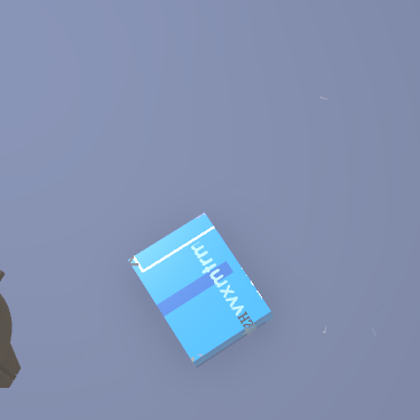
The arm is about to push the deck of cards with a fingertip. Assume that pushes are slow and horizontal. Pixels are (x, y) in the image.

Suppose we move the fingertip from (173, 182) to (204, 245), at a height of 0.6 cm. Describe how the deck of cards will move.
It slides, and turns clockwise by about 10° (seen from above).
